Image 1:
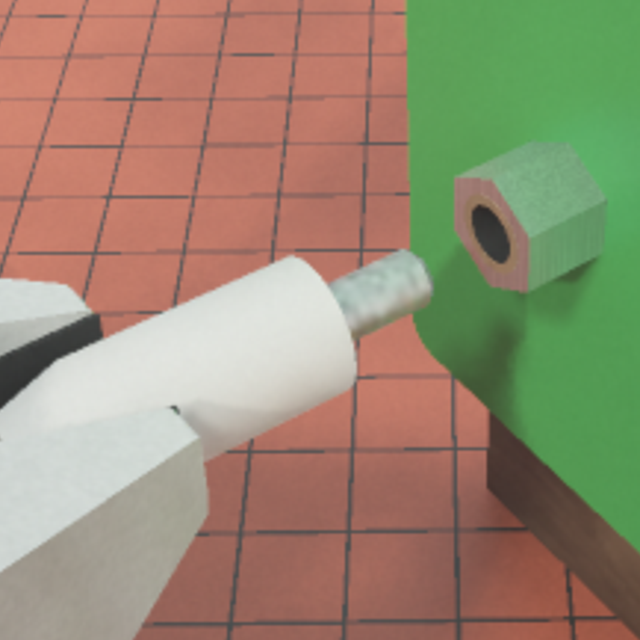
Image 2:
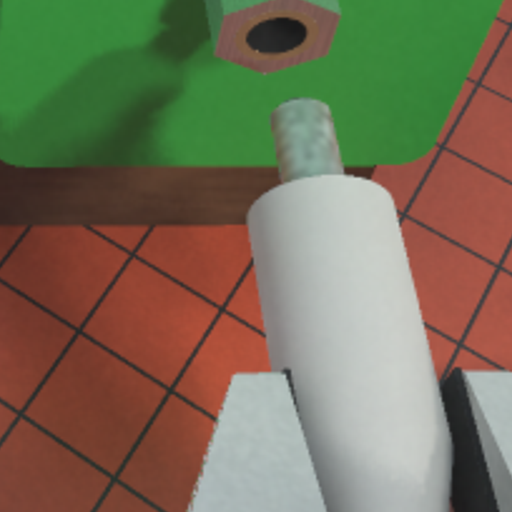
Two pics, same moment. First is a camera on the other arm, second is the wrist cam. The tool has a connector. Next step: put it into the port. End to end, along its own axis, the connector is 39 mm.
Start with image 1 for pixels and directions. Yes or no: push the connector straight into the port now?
Yes. It's lined up and straight, so guide it straight in.
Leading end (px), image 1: (420, 274)
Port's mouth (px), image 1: (490, 234)
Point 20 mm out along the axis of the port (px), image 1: (307, 324)
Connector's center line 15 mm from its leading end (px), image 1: (276, 343)
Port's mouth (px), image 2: (276, 35)
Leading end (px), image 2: (298, 108)
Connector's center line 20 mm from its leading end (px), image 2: (339, 309)
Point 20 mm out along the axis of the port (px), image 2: (314, 220)
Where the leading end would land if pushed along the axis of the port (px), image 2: (283, 35)
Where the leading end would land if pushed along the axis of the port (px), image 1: (495, 237)
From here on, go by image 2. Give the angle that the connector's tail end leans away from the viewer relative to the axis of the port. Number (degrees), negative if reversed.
-1
